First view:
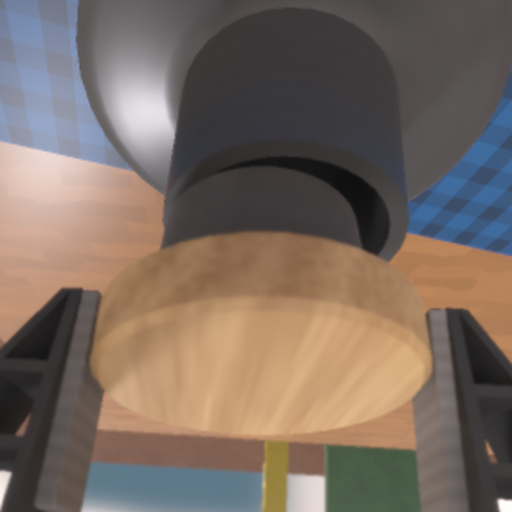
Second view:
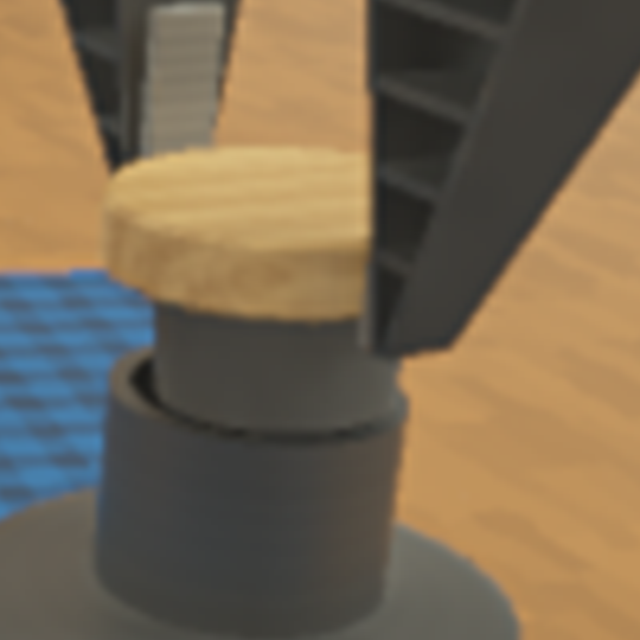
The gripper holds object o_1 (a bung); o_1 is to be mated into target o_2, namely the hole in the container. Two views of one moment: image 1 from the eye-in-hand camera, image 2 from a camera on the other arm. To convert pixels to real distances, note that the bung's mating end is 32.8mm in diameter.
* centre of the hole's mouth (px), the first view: (283, 236)
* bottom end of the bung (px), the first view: (261, 240)
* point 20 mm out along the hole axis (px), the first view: (279, 347)
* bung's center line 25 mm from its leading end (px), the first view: (260, 382)
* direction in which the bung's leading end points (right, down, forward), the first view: [0.01, -0.91, 0.42]
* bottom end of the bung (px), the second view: (276, 390)
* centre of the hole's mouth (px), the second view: (258, 388)
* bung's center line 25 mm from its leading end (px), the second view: (286, 200)
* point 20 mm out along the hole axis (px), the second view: (274, 240)
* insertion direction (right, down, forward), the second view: [-0.08, 0.92, 0.38]
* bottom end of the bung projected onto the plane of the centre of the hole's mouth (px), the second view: (275, 398)
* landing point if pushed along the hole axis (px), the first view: (261, 235)
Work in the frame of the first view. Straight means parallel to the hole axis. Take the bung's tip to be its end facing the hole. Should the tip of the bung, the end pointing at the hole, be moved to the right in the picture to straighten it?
Yes
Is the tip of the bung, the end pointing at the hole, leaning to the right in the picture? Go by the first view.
No
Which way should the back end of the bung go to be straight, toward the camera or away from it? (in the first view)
Away from the camera, by 2°.
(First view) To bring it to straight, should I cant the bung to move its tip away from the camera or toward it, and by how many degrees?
Tip toward the camera, 2°
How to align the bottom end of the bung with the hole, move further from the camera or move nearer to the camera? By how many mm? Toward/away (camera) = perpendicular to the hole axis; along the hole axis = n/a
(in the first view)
0 mm
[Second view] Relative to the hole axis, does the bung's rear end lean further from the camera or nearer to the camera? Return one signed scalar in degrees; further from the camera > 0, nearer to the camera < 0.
1
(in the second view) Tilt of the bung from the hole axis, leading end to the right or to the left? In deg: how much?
right, 3°
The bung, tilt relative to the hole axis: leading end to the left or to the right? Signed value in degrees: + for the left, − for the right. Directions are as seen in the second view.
-3
